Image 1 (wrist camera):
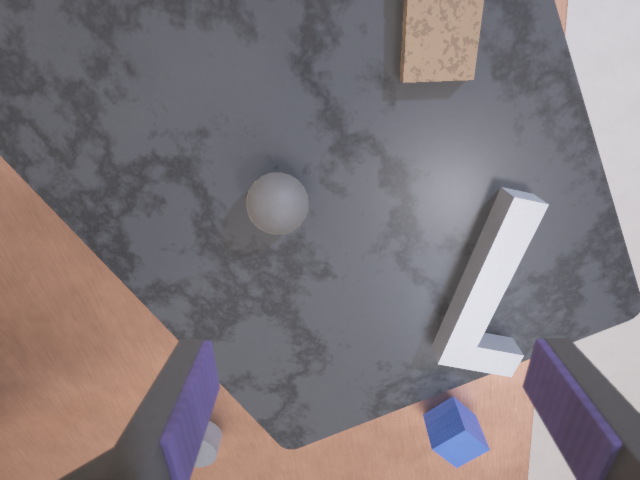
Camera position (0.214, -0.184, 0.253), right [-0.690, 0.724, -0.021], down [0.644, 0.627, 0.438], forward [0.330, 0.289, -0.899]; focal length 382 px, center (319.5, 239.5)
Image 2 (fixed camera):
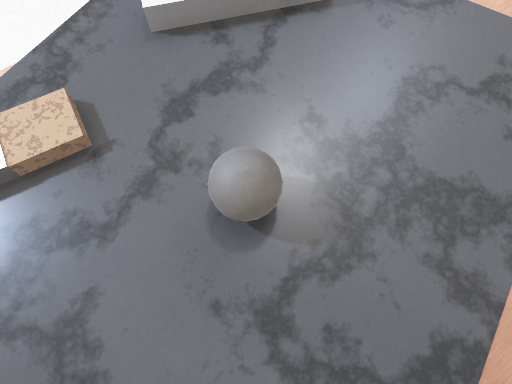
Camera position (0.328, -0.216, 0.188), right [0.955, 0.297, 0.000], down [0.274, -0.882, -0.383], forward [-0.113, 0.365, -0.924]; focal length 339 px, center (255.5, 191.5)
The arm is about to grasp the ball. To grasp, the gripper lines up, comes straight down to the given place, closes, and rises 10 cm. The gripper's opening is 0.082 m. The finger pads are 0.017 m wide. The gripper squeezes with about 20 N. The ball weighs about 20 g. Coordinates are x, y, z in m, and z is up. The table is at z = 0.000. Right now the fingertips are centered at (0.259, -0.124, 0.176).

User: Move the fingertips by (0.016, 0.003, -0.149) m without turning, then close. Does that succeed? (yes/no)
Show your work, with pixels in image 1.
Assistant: Open fingertips: (267, 207) and (397, 205)
Their height above the table: 0.027 m
Way in: a finger hits the ball at (263, 213).
Answer: no
